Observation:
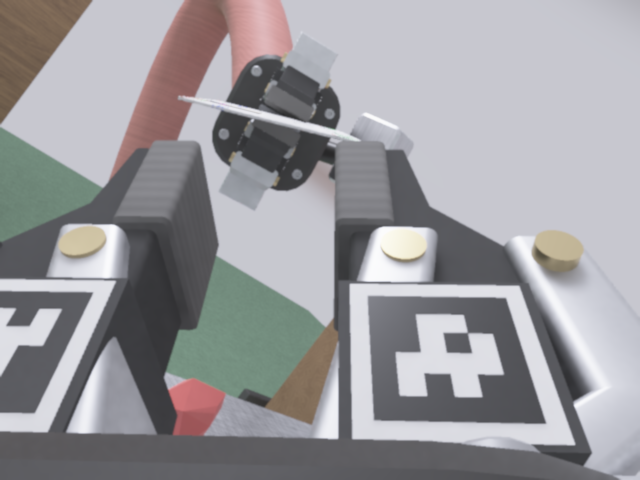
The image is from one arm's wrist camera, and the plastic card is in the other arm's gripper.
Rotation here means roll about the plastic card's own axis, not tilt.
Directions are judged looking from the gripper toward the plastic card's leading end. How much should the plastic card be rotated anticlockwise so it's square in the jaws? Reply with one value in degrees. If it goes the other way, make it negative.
15
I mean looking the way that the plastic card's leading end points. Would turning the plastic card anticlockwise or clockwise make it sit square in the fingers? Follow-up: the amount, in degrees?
15° anticlockwise
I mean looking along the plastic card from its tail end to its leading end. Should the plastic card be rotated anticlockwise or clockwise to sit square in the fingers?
Anticlockwise
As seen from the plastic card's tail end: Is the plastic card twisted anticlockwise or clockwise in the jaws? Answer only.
Clockwise
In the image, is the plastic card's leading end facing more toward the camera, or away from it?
Toward
